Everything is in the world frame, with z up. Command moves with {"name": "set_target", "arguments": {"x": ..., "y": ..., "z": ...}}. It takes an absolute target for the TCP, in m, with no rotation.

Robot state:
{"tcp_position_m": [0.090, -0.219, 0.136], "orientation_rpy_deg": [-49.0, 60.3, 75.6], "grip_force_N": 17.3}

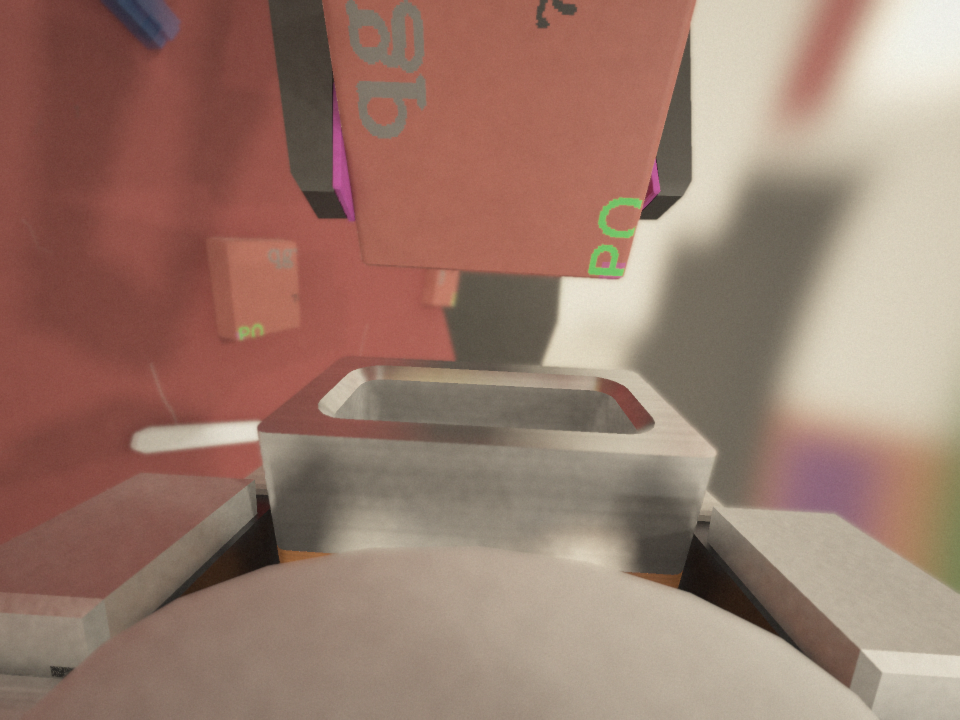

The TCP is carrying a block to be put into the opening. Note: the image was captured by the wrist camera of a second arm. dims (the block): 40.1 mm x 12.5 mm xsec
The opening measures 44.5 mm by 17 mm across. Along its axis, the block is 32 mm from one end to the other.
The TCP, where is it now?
[0.090, -0.219, 0.136]
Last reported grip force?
17.3 N
